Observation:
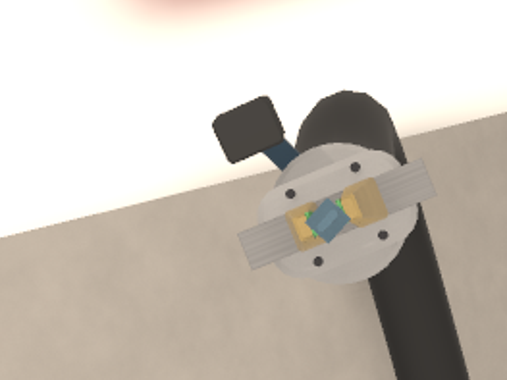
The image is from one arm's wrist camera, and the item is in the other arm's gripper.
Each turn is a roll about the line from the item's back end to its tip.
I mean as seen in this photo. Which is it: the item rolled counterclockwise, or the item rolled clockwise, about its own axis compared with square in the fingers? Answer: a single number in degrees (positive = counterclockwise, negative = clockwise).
26

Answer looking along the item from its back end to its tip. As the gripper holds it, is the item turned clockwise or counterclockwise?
Clockwise

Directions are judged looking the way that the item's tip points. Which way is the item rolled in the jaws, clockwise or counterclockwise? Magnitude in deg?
26° clockwise

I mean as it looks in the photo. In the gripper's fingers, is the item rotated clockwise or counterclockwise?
Counterclockwise
